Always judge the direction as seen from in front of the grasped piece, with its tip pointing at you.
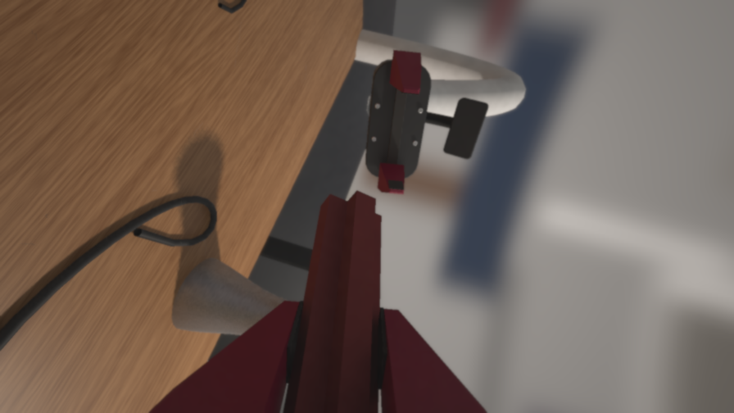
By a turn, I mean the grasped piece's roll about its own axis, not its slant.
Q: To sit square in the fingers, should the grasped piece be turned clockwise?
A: Yes
